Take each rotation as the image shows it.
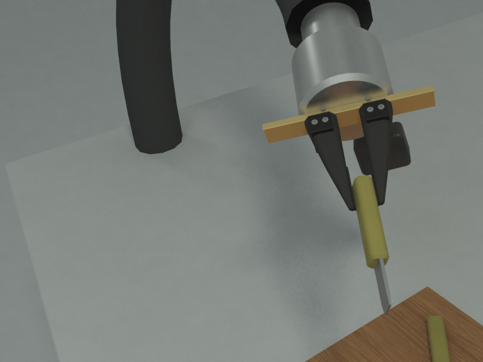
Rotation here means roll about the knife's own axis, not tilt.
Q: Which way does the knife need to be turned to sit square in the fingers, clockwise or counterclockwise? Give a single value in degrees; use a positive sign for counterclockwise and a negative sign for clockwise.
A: 20

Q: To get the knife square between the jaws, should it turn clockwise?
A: no

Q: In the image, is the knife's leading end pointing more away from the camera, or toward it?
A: toward
